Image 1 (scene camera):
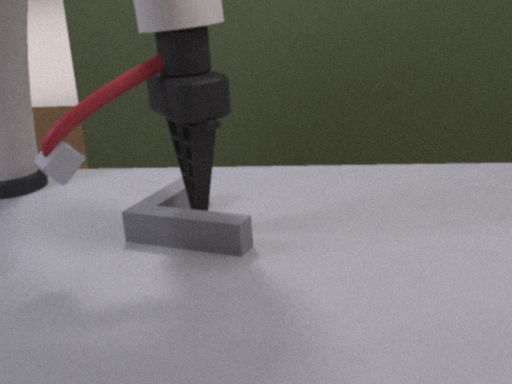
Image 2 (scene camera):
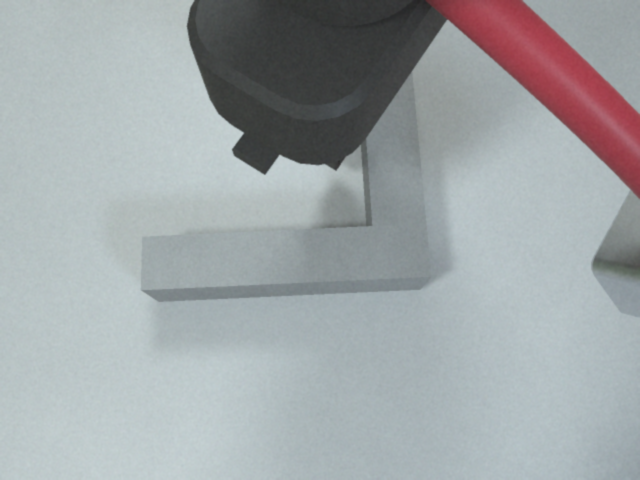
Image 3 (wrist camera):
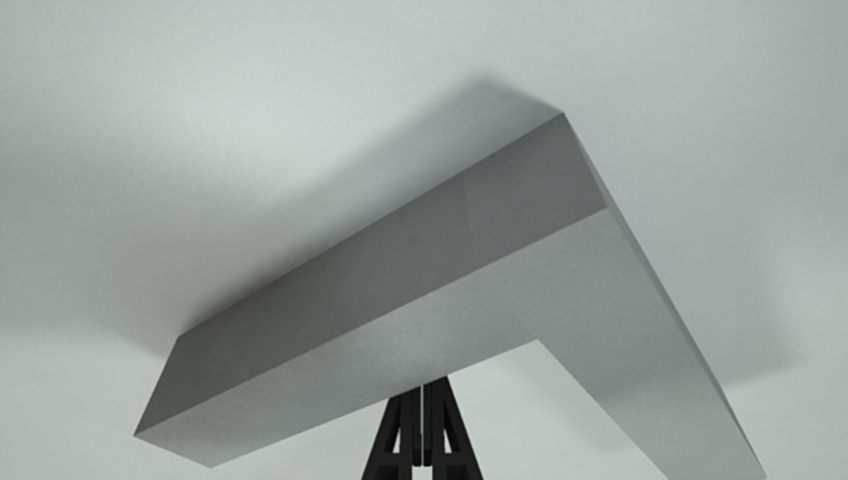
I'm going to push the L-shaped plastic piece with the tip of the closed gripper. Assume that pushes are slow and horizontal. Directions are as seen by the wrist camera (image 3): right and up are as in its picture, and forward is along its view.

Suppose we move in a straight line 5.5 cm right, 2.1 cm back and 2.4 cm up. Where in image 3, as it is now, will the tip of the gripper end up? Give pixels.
[677, 303]

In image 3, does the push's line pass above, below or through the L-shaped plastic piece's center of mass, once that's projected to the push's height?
Through it

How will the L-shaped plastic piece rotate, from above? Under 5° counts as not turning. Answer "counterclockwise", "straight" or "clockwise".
straight
